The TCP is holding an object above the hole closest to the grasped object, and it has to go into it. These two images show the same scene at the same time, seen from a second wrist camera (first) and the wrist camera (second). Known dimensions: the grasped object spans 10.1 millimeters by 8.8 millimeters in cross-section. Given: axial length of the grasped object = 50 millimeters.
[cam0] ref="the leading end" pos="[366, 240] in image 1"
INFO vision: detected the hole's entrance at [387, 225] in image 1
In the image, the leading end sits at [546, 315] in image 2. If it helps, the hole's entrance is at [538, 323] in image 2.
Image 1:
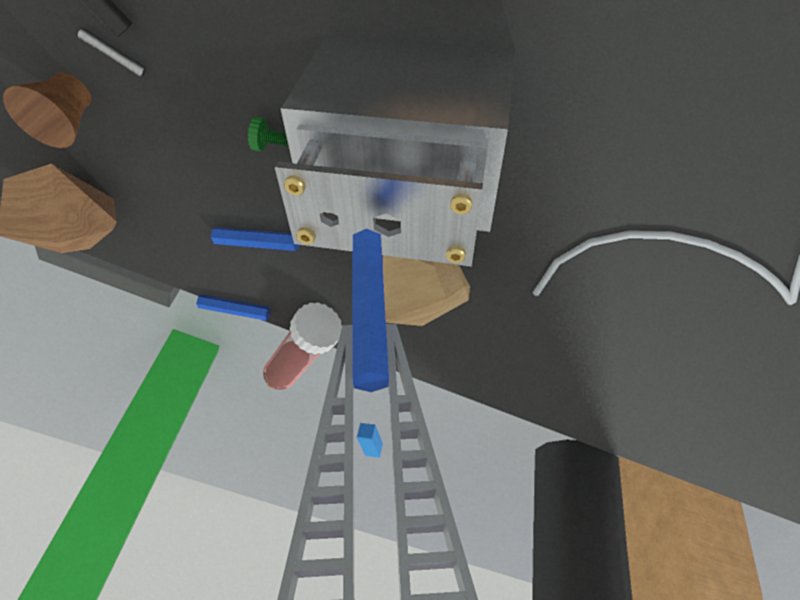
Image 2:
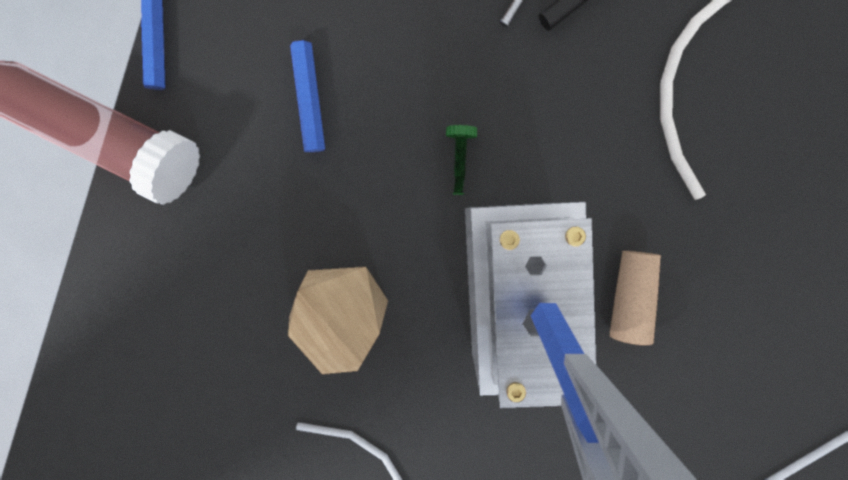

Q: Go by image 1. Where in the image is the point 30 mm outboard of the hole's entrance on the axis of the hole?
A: [365, 297]
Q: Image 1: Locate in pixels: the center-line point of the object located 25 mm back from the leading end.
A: [368, 303]
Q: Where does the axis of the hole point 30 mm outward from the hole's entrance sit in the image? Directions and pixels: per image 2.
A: [560, 351]
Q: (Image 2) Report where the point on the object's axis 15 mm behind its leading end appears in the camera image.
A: [559, 340]
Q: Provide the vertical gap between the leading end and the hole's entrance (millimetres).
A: 8.6
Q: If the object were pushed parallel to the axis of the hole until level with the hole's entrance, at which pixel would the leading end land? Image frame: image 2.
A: [541, 309]
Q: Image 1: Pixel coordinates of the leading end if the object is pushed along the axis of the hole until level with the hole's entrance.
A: [372, 221]
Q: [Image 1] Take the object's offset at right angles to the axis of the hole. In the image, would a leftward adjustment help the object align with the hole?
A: No
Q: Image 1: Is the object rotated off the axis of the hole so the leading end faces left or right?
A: left
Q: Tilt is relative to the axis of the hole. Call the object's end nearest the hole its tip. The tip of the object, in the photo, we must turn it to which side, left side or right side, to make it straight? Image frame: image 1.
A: right
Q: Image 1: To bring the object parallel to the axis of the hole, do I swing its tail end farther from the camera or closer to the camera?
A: farther
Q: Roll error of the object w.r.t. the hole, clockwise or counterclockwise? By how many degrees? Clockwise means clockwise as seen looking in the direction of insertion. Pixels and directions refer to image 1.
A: 3° clockwise
